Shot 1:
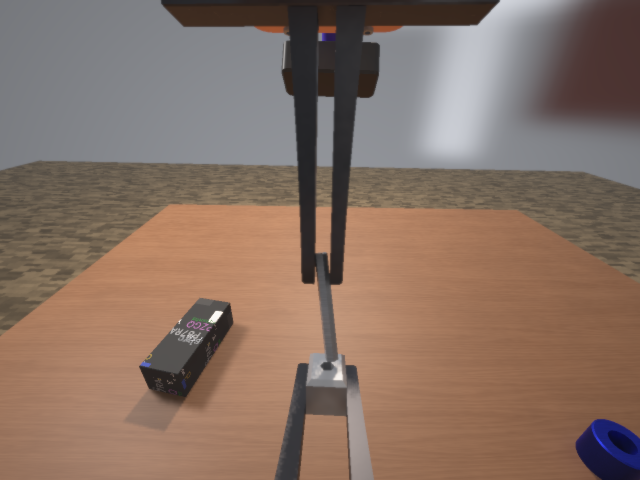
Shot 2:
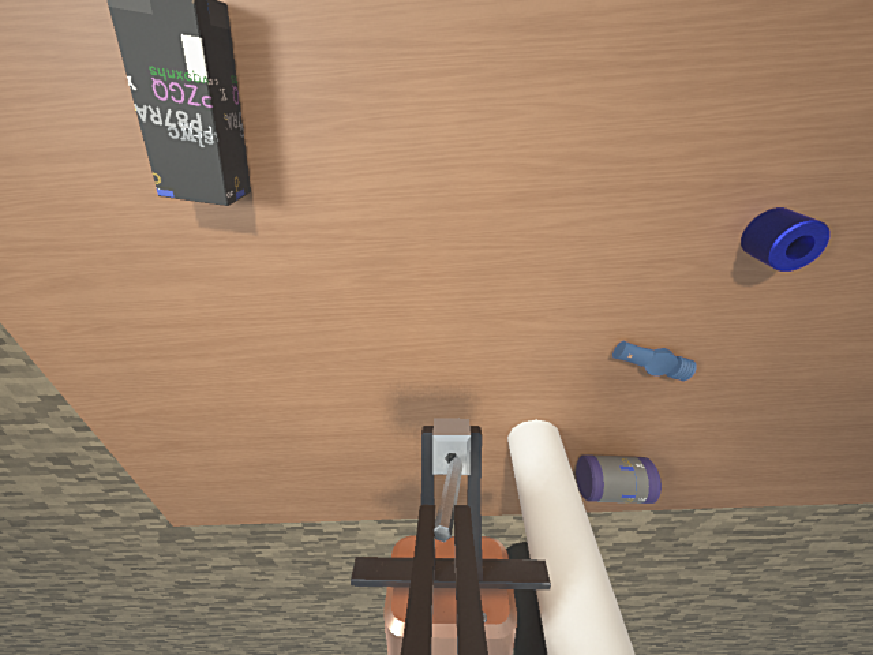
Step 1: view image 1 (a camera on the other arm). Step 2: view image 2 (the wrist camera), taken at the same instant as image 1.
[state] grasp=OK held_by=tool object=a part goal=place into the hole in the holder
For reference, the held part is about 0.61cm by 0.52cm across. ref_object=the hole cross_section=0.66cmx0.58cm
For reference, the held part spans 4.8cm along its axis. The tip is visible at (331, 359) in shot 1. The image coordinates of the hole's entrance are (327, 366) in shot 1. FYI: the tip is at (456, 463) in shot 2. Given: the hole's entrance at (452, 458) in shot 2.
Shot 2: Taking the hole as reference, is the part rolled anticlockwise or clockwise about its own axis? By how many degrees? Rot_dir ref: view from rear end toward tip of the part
14° clockwise
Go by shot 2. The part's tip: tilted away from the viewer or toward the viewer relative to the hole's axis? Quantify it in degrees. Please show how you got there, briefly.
If it were straight, the part would be seen about 38° from end-on
It's seen about 27° from end-on
Its rear end leans 38 - 27 = 11° toward the viewer, so its tip points away from the viewer
Final answer: 11° away
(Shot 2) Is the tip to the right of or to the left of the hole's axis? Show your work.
Tip at (456, 463), hole at (452, 458)
Gap along the axis ≈ 3.5 mm
Pushed straight in, it lands at (456, 458)
Its miss has a component of 4.2 px to the right
Scale that way ≈ 2.2 px/mm
Offset = 4.2 / 2.2 = 1.9 mm
Final answer: Right
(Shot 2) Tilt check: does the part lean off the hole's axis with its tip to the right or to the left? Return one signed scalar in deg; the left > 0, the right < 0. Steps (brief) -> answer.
Tip at (456, 463)
30 mm back along its center line: (448, 502)
If it were straight, that would be at (458, 516)
The difference has a component of 9.7 px to the left
At about 2.71 px/mm, that's 9.7 / 2.71 = 3.6 mm
Its rear end leans asin(3.6 / 30) = 7° that way, so its tip points to the right
Final answer: -7
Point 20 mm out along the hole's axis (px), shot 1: (328, 325)
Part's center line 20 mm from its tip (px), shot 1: (327, 315)
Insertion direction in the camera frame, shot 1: [-0.02, 0.98, 0.22]
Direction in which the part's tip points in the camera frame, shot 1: [0.10, 0.99, 0.03]
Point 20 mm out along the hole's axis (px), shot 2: (452, 490)
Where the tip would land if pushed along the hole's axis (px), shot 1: (331, 366)
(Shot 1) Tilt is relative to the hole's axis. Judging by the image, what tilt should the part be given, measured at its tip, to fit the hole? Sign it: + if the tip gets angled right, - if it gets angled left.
-7°
